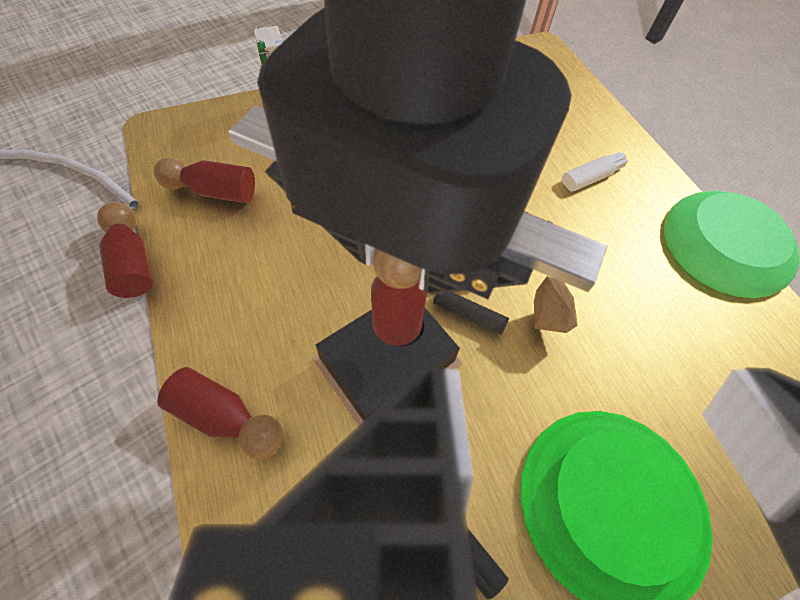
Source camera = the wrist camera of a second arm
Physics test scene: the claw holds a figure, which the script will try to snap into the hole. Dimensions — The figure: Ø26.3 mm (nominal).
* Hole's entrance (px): (401, 325)
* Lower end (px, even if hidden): (397, 323)
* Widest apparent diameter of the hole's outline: 46 px
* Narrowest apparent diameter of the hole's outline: 41 px
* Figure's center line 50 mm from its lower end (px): (400, 272)
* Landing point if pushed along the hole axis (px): (395, 344)
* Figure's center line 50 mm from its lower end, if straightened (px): (401, 272)

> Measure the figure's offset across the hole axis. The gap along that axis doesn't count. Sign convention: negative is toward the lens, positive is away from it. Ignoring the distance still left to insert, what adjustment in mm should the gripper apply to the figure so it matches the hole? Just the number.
12.5

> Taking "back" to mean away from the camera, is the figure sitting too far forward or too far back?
too far forward

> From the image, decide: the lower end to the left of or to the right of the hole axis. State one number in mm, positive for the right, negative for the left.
-2.6

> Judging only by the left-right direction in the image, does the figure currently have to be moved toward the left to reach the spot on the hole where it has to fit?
No
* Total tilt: 1°
